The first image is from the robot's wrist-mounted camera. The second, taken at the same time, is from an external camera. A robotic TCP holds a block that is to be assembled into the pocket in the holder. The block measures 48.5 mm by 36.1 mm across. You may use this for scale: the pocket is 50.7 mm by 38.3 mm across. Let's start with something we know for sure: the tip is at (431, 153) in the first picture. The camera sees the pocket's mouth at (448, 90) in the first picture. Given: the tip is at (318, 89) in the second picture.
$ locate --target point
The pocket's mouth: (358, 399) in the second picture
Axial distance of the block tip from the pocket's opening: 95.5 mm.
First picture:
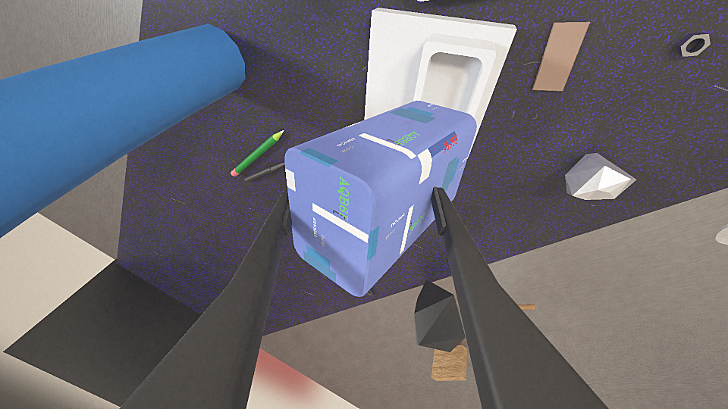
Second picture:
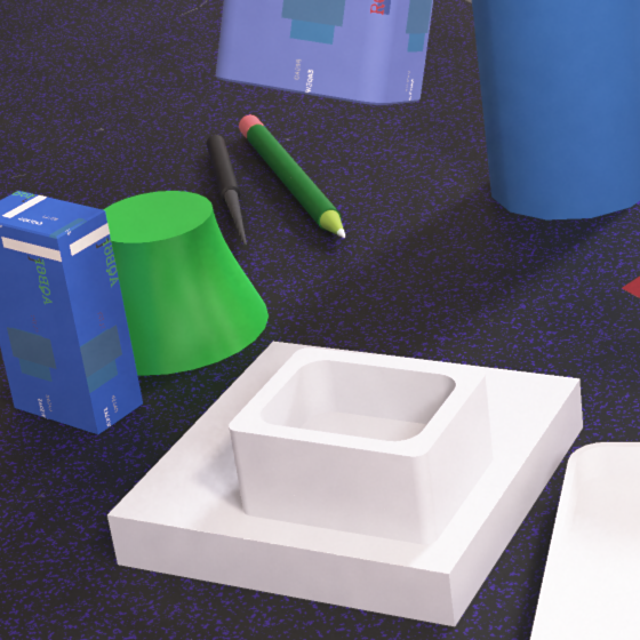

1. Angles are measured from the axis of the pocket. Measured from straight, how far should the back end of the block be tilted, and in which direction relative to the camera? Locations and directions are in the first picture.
6°, away from the camera
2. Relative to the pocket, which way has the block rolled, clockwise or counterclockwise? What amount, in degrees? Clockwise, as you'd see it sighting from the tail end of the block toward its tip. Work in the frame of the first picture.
3 degrees counterclockwise
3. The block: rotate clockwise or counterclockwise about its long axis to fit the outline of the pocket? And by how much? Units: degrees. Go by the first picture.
3 degrees clockwise
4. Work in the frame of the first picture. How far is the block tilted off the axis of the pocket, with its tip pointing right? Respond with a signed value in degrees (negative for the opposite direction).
20
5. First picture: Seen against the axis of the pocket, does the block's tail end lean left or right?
Left
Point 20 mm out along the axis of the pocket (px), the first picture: (445, 100)
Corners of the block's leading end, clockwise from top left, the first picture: (410, 99), (479, 117), (451, 204), (397, 180)
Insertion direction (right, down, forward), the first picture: [0.30, -0.63, 0.71]
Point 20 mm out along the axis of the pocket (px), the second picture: (350, 338)
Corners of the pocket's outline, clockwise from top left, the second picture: (309, 357), (464, 376), (412, 444), (250, 421)
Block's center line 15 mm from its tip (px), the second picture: (325, 33)
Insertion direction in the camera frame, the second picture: [0.11, 0.87, 0.47]
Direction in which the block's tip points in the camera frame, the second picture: [-0.13, 0.97, 0.21]
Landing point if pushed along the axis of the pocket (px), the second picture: (359, 398)
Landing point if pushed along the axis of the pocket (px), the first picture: (448, 90)
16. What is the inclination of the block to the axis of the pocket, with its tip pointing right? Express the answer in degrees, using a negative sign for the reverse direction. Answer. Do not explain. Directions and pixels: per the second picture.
-15
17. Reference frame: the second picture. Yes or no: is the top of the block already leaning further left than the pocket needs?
no
